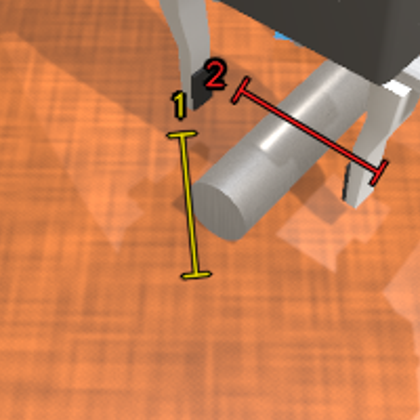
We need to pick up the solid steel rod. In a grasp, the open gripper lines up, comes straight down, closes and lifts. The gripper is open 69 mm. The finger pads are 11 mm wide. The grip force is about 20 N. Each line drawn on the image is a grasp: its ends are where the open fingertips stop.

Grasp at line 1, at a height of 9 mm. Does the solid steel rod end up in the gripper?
No.
